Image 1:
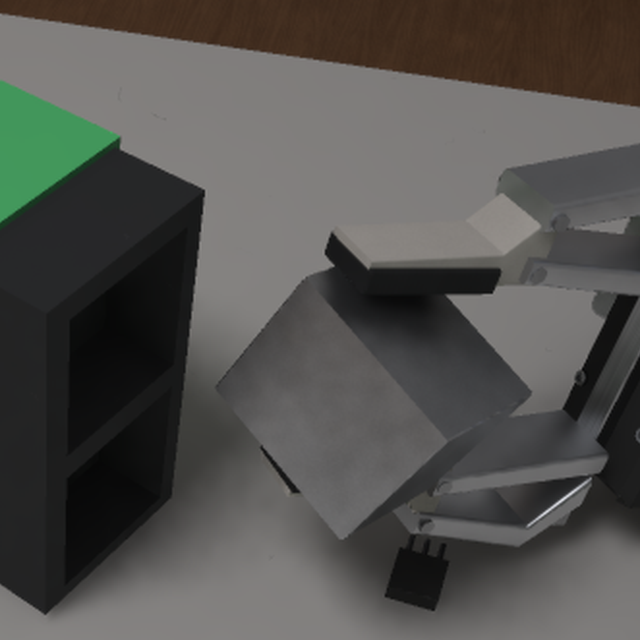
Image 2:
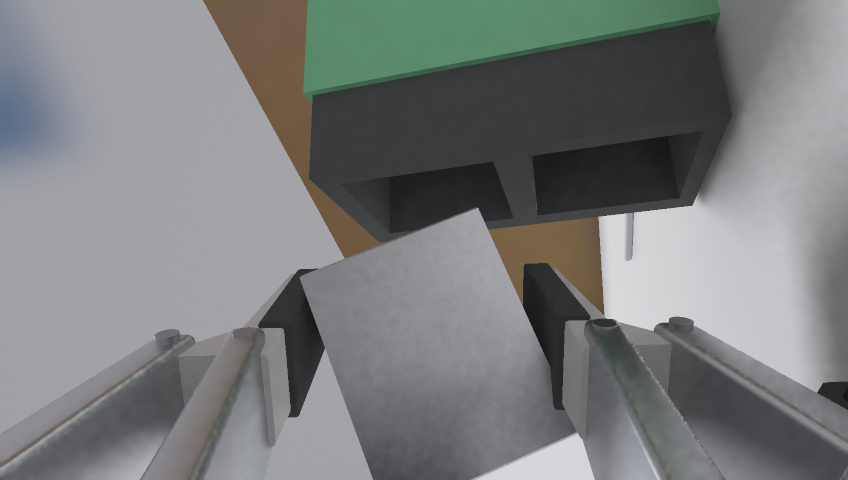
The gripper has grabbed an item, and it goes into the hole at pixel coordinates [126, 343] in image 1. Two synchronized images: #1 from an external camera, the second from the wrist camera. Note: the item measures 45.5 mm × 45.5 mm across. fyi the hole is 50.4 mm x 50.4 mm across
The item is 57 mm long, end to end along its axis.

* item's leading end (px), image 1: [305, 315]
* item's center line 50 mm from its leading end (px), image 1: [421, 449]
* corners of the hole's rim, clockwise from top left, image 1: [70, 319], [187, 226], [173, 364], [67, 456]
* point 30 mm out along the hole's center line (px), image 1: [213, 391]
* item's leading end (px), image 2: [393, 260]
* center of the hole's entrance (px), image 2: [434, 202]
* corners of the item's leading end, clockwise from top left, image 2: [301, 275], [475, 207], [461, 248], [329, 301]
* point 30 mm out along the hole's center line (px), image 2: [437, 284]
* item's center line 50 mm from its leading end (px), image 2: [464, 436]
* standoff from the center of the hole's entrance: 32.7 mm
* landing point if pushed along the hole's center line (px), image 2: [392, 154]
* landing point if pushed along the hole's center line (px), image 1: [210, 267]
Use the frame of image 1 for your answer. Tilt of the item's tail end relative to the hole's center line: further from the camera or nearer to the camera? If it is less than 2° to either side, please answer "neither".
further
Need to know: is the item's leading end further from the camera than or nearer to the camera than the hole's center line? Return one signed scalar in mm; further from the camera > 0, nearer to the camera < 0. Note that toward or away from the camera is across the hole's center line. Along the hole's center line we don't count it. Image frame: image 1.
26.1
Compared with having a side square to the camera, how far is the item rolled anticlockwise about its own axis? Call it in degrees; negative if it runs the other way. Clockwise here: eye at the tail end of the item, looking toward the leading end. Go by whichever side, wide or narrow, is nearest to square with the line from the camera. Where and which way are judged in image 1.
34
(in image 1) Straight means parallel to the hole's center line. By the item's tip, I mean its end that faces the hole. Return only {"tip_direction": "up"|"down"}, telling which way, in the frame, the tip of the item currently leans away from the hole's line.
{"tip_direction": "up"}
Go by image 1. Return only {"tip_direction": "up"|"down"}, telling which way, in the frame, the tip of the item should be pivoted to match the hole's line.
{"tip_direction": "down"}
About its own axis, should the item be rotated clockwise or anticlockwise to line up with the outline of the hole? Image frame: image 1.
anticlockwise
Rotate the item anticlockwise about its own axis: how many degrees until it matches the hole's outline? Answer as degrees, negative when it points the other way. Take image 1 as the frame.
15
